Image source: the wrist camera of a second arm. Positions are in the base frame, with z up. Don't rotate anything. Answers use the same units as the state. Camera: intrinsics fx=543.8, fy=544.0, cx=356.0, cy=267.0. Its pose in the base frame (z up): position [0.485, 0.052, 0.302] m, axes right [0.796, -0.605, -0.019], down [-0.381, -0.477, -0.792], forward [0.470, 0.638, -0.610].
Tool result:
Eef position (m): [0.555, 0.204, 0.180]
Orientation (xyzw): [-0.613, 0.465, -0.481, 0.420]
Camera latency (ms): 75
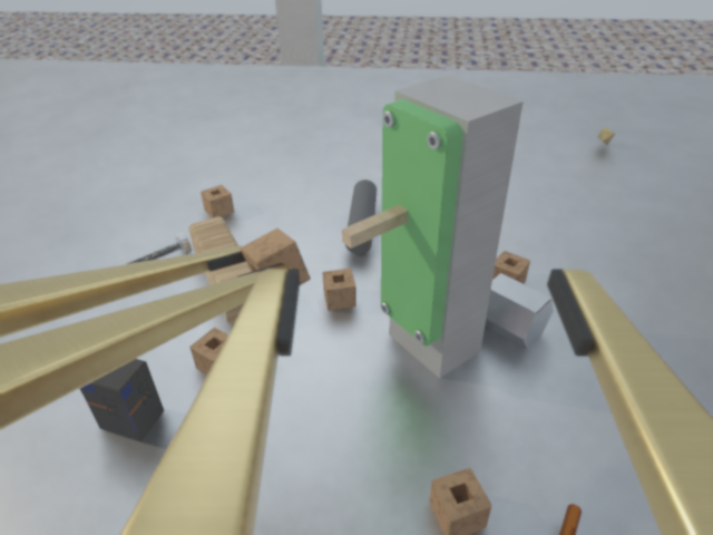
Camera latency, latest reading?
75 ms
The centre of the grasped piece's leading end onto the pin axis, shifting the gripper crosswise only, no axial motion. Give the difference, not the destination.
[0.000, 0.000, -0.004]
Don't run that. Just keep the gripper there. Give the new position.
[0.555, 0.204, 0.180]
